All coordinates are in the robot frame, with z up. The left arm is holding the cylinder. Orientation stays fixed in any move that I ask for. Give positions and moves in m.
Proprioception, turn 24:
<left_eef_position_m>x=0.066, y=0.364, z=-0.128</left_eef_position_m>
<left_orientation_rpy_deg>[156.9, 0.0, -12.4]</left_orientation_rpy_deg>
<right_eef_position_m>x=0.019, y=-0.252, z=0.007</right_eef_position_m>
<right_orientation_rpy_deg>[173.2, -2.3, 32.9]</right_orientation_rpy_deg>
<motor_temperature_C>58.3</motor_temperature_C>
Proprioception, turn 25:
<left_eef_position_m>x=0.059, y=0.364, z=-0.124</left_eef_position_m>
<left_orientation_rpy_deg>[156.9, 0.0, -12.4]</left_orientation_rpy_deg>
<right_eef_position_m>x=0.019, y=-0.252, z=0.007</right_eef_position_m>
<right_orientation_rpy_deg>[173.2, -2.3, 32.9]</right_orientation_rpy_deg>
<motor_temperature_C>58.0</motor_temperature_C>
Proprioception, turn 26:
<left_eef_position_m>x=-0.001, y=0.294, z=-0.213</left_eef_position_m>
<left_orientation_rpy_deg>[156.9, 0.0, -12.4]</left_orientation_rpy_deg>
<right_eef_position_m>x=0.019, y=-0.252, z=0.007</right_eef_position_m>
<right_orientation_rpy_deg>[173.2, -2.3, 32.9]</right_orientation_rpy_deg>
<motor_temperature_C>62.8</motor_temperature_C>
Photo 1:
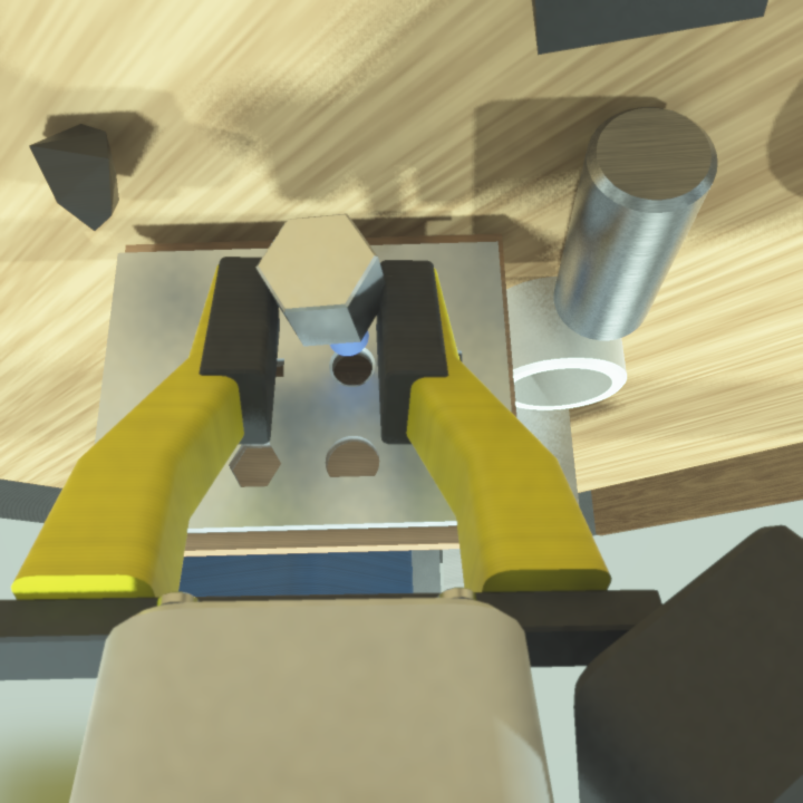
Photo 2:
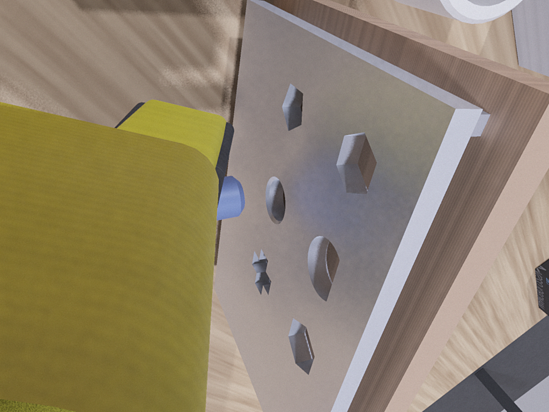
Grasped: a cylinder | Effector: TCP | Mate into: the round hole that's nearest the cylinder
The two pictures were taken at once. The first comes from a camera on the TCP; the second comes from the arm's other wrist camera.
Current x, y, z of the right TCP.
x=0.019, y=-0.252, z=0.007
